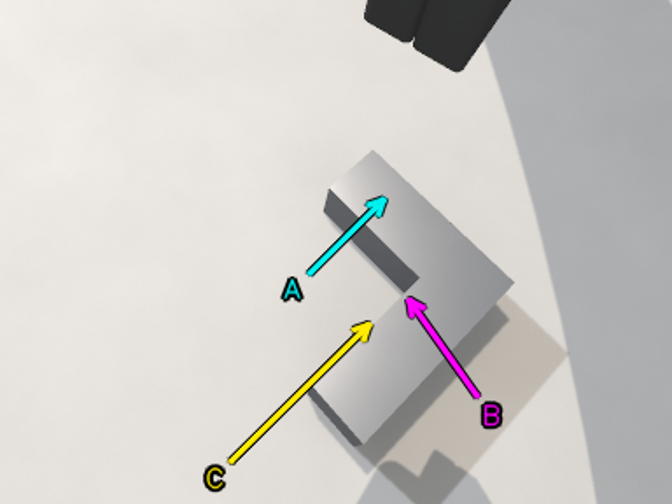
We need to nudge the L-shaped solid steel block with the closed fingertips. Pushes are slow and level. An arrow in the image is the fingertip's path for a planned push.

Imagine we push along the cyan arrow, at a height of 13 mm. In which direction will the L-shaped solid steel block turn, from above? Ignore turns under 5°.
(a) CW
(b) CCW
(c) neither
a
